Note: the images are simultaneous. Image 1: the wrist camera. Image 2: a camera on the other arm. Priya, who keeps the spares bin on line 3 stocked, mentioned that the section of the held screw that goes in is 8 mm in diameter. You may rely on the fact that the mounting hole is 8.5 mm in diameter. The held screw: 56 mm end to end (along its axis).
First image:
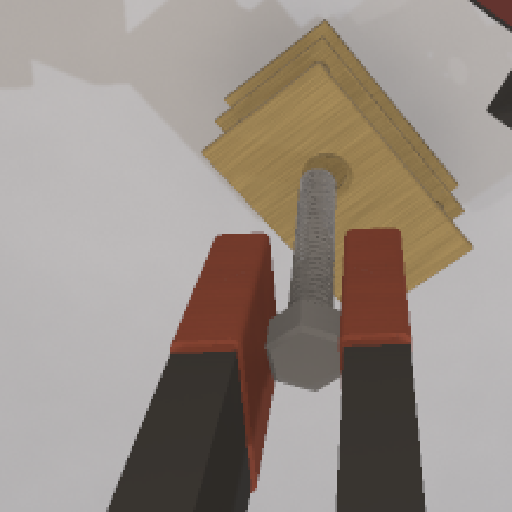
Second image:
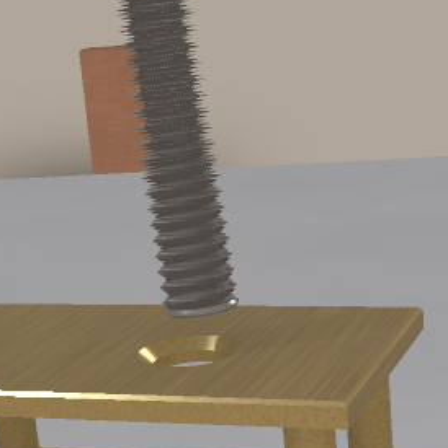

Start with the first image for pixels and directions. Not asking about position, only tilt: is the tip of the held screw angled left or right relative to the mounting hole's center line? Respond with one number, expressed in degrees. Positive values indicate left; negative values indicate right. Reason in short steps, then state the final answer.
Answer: Tip at [318, 183]
50 mm back along its center line: [309, 335]
If it were straight, that would be at [303, 312]
The difference has a component of 7.8 px right
At about 6.13 px/mm, that's 7.8 / 6.13 = 1.3 mm
Its back end leans asin(1.3 / 50) = 1° that way, so its tip points left
=> 1
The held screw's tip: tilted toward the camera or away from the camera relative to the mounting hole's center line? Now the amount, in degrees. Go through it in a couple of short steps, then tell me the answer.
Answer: If it were straight, the held screw would be seen about 25° from end-on
It's seen about 30° from end-on
Its back end leans 30 - 25 = 5° away from the camera, so its tip points toward the camera
=> Toward, 5°
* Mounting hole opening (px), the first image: [327, 176]
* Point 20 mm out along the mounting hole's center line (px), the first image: [323, 218]
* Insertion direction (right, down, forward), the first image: [-0.02, -0.43, 0.90]
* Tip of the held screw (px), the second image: [202, 310]
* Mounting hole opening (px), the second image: [190, 350]
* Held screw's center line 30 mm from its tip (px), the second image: [156, 17]
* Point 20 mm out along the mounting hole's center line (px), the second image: [171, 160]
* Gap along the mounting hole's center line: 4.0 mm
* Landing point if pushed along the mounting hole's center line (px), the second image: [205, 347]
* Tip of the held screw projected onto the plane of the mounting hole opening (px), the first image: [318, 175]
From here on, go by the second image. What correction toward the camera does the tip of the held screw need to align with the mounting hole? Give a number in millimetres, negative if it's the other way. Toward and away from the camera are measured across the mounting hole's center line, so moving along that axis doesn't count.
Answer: 0.7
